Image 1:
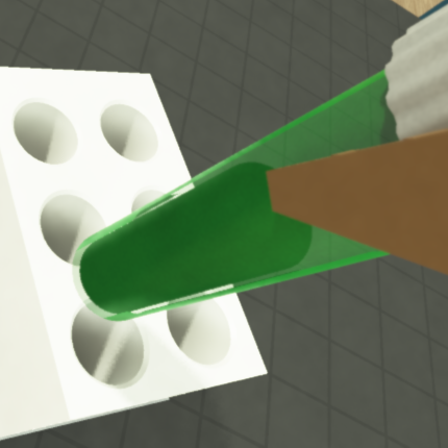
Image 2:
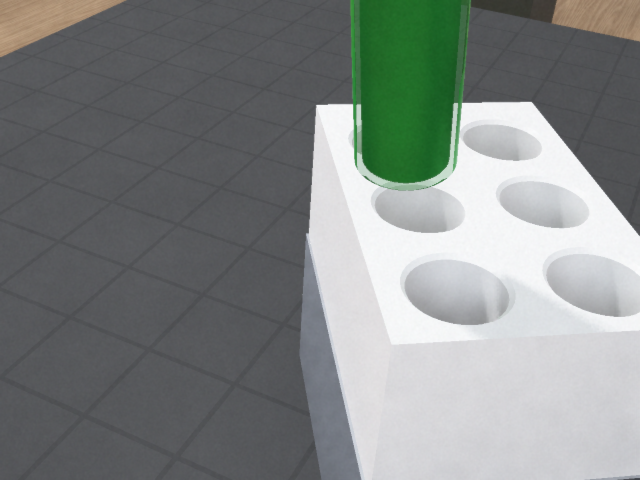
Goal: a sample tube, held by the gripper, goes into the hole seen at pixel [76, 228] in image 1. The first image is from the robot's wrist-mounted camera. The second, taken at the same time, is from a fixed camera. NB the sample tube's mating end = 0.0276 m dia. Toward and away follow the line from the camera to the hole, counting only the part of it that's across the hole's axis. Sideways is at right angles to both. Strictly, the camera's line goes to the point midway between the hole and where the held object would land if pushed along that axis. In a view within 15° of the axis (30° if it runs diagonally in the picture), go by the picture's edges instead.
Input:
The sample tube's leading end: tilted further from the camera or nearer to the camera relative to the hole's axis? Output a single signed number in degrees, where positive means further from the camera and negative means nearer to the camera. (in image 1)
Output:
+8.9
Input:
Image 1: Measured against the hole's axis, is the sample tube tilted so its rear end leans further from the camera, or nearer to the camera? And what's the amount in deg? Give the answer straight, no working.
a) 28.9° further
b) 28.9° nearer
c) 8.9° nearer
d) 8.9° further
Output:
c
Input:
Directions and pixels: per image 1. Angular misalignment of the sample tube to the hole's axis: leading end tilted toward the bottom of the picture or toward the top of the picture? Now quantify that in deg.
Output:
3.2° up
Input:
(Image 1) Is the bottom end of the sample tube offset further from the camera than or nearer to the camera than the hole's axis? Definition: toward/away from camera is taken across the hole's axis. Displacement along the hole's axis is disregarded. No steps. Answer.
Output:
Nearer
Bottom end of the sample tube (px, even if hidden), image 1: (111, 275)
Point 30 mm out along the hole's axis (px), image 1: (120, 195)
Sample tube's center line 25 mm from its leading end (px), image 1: (155, 258)
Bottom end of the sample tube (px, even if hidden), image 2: (405, 161)
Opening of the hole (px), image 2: (420, 204)
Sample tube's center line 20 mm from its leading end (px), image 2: (407, 97)
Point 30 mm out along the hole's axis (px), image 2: (433, 121)
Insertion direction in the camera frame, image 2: [-0.06, 0.81, 0.58]
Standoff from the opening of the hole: 32.5 mm
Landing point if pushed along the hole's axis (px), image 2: (392, 257)
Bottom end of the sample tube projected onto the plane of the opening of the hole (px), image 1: (61, 304)
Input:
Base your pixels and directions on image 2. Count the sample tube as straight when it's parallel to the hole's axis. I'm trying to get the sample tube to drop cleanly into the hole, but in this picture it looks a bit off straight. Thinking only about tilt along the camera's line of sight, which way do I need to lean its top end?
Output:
Away from the camera
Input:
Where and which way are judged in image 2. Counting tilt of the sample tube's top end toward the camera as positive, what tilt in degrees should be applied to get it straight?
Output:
-8.2°
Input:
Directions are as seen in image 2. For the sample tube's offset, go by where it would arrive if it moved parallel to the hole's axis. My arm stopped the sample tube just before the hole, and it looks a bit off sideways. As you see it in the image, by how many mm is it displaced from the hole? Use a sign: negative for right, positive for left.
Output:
+6.2 mm
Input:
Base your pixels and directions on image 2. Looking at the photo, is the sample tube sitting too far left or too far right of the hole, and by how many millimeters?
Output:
Too far left, 6.2 mm
